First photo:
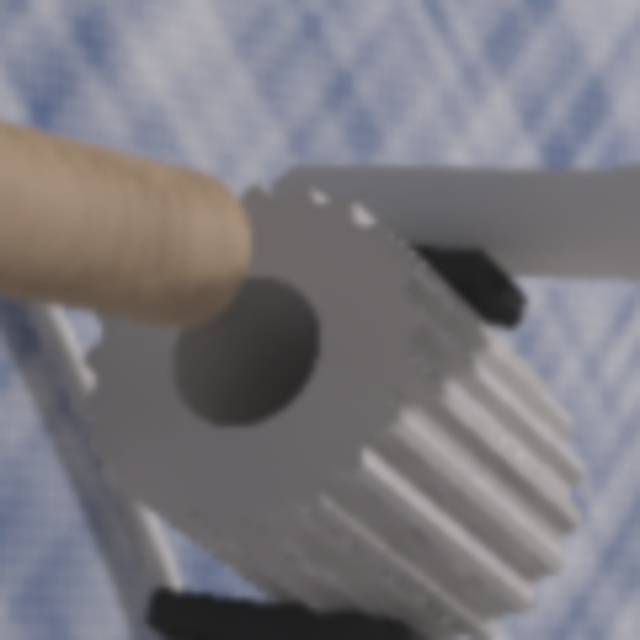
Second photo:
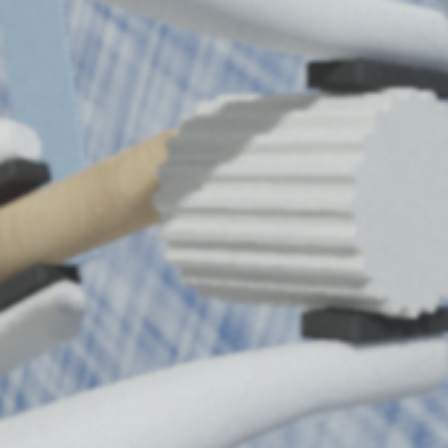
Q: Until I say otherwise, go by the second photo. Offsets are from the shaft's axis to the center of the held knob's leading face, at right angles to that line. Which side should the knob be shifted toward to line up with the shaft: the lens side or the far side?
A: the far side
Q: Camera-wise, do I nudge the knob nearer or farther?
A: farther
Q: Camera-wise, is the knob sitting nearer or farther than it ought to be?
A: nearer
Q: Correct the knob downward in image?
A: No
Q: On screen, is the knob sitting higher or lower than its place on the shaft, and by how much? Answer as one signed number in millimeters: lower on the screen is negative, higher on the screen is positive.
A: -4 mm
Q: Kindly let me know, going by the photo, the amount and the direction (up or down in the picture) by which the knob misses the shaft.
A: Down, 4 mm
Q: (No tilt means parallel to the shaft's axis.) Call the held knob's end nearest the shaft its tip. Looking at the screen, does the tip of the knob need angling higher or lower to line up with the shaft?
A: Lower
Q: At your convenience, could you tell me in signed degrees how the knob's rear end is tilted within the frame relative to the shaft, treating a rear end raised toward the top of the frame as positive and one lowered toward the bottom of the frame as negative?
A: -17°
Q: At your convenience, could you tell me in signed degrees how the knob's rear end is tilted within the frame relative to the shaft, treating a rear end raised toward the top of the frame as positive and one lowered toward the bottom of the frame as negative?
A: -17°
